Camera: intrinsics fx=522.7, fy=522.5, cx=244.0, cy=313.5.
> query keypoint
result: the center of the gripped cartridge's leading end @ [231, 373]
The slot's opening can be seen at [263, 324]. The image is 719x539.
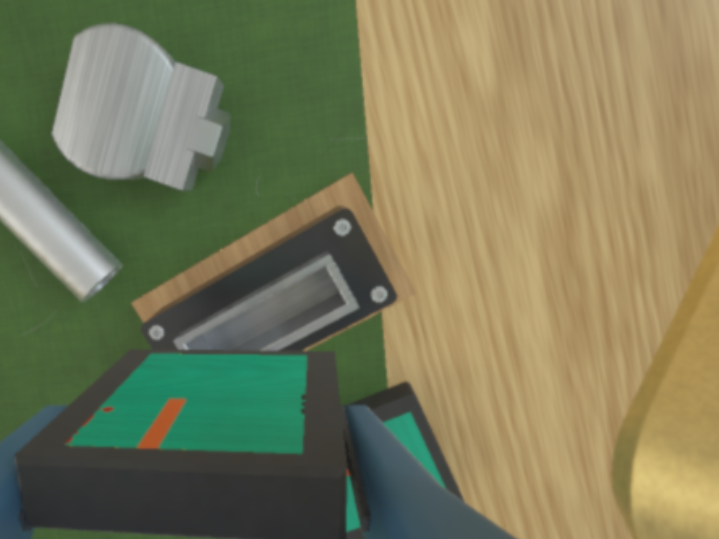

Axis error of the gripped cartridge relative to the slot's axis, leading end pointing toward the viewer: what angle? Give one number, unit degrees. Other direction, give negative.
1
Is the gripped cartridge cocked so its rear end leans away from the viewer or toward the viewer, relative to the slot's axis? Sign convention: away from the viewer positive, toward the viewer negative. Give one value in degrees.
1
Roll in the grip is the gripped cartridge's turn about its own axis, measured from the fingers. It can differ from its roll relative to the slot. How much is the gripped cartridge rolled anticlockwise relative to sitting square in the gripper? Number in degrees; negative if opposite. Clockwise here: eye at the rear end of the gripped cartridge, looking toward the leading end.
2
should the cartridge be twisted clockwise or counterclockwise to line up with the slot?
counterclockwise
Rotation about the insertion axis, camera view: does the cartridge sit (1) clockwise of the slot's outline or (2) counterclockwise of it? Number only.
1
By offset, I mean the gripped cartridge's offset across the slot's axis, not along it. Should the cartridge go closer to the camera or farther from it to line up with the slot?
Closer
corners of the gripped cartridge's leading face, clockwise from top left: [136, 351], [330, 353], [329, 395], [139, 391]
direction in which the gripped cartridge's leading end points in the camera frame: [0.13, -0.25, 0.96]
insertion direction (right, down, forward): [0.11, -0.24, 0.96]
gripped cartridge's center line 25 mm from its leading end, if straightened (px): [216, 411]
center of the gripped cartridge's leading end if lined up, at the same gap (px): [252, 362]
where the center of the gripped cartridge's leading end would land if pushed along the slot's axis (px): [247, 333]
